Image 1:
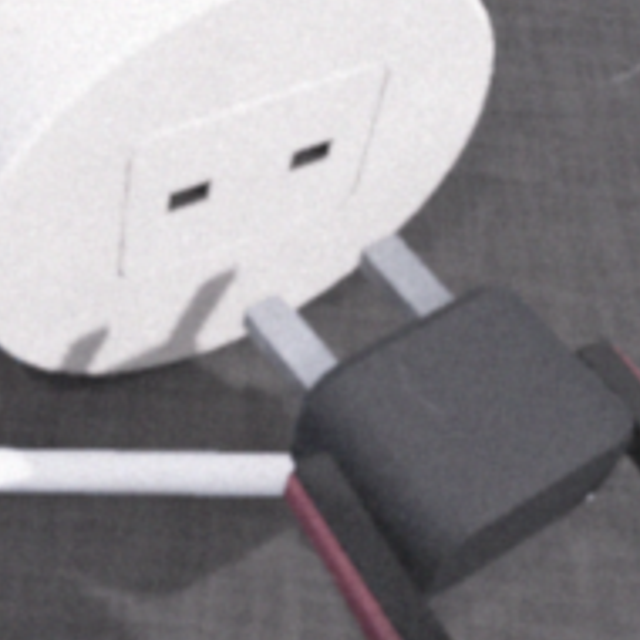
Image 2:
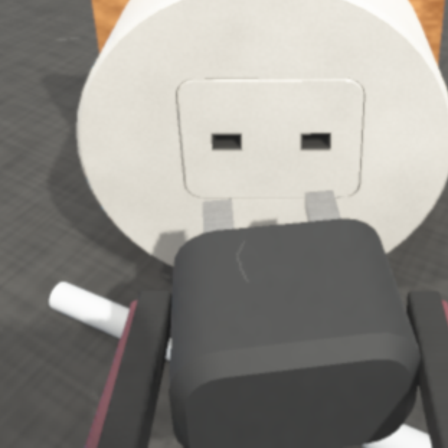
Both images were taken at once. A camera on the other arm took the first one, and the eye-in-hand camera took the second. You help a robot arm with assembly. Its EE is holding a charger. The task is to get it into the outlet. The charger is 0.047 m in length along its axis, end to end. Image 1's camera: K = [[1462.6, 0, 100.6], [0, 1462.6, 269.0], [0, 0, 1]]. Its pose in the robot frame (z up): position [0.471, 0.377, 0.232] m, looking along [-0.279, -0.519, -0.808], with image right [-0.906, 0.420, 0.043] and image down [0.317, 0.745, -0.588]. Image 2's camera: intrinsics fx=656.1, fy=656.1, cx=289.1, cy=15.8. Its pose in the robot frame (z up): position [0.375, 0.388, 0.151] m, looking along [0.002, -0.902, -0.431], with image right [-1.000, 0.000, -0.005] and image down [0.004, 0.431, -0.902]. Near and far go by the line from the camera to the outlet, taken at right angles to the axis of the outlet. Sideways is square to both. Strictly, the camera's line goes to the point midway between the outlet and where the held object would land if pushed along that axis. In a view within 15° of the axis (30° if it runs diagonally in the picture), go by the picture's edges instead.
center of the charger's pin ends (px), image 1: [316, 276]
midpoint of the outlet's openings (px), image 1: [250, 175]
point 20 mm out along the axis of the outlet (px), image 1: [312, 269]
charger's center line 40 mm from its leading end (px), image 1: [491, 479]
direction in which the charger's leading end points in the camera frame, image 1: [-0.53, -0.70, 0.47]
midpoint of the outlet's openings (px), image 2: [271, 141]
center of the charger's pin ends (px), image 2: [268, 201]
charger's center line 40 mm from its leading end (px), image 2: [293, 368]
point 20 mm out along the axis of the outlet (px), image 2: [268, 196]
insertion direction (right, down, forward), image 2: [0.00, -0.43, 0.90]
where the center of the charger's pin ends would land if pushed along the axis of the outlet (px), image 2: [270, 142]
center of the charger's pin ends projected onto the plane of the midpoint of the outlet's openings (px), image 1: [250, 176]
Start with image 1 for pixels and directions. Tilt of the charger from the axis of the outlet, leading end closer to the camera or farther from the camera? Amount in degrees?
closer, 4 degrees
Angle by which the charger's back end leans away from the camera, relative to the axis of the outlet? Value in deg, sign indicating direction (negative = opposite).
4
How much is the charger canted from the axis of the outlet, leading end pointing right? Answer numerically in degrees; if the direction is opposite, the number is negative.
-6
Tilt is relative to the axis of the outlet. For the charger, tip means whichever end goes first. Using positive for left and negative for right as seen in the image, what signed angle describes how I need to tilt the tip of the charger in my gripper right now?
-6°
